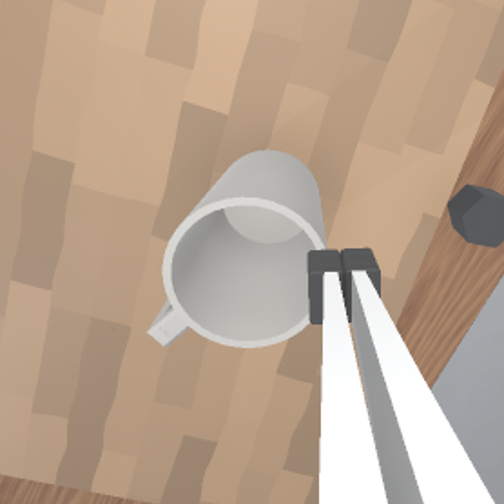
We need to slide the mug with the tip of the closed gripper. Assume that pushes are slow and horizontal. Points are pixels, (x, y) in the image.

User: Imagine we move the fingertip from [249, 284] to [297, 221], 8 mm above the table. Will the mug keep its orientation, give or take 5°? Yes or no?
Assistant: No
